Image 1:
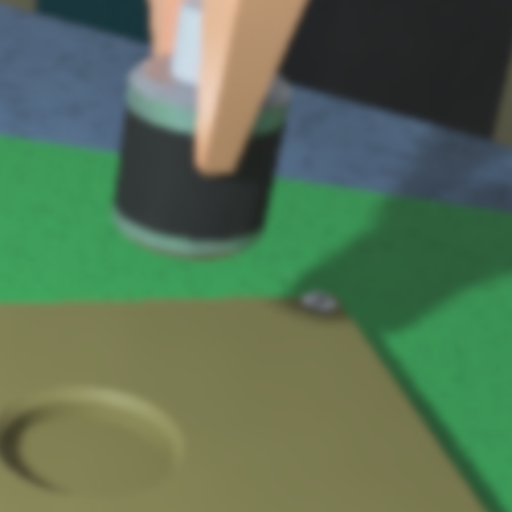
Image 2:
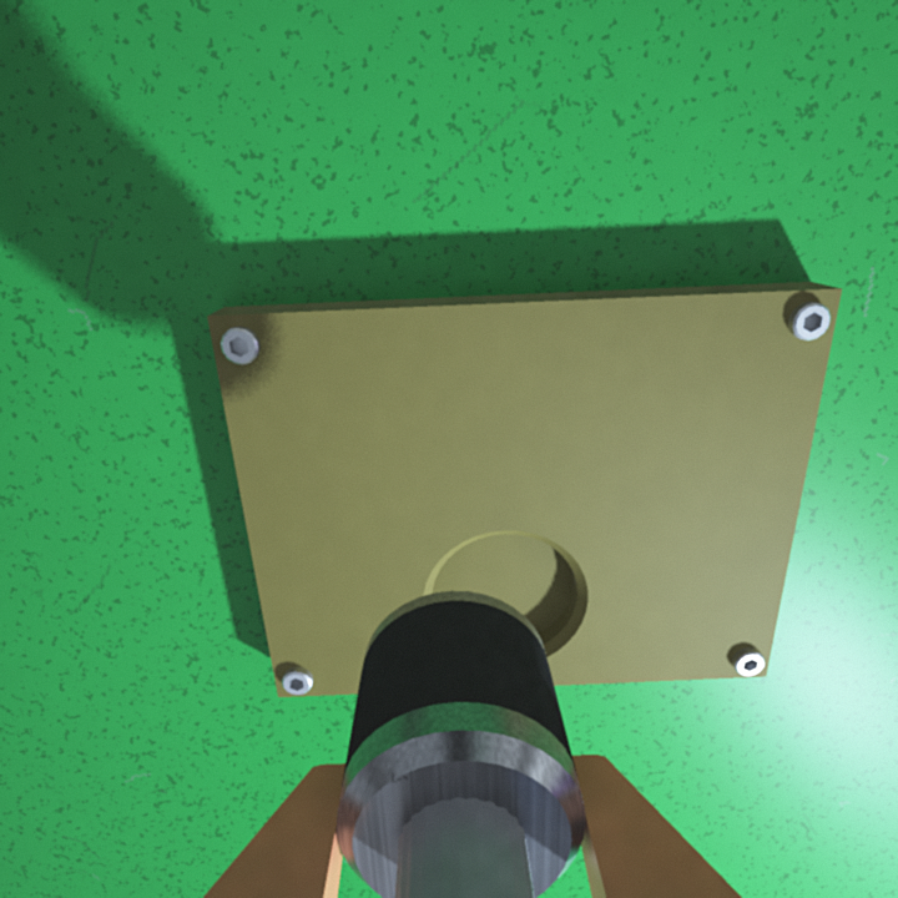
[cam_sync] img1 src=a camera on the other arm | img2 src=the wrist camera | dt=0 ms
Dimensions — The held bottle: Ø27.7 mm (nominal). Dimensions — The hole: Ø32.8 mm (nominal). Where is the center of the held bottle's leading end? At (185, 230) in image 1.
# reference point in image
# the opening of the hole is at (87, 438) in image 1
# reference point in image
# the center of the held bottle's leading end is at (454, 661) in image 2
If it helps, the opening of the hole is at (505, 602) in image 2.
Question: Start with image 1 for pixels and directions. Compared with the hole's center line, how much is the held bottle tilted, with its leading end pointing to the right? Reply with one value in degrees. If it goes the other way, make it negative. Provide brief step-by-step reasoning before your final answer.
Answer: Leading end at (185, 230)
10 mm back along its center line: (193, 180)
If it were straight, that would be at (191, 180)
The difference has a component of 2.6 px to the right
At about 5.66 px/mm, that's 2.6 / 5.66 = 0.5 mm
Its tail end leans asin(0.5 / 10) = 3° that way, so its leading end points to the left
Answer: -3

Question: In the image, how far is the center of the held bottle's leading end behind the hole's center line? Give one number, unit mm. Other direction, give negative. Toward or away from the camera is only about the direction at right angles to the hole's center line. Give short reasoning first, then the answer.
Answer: Image 1: leading end at (185, 230), hole at (87, 438)
Image 2: leading end at (454, 661), hole at (505, 602)
Let g be the gap along the axis, d the offset away from image 1's camera, and s the offset to the right in image 1
s ≈ 14.4 mm
In image 1 it looks 40.0 mm out along the axis: 0.82 g + 0.57 d - 0.02 s = 40.0
In image 2 it looks -9.2 mm across the axis (right is positive): -0.93 d + 0.36 s = -9.2
Solving: g = 38.4 mm, d = 15.5 mm
Answer: +15.5

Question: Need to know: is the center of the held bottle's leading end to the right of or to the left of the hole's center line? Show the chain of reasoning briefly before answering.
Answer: Leading end at (185, 230), hole at (87, 438)
Gap along the axis ≈ 38.3 mm
Pushed straight in, it lands at (166, 402)
Its miss has a component of 75.0 px to the right
Scale that way ≈ 5.2 px/mm
Offset = 75.0 / 5.2 = 14.4 mm
Answer: Right
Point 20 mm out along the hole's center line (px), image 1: (94, 349)
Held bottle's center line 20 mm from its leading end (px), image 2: (459, 767)
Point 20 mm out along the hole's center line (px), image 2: (516, 666)
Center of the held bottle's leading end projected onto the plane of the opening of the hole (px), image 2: (450, 535)

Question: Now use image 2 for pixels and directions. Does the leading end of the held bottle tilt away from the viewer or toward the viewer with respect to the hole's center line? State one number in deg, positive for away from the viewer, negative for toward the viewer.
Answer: +3

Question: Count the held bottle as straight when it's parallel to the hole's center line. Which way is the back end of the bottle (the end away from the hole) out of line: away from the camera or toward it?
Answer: Toward it
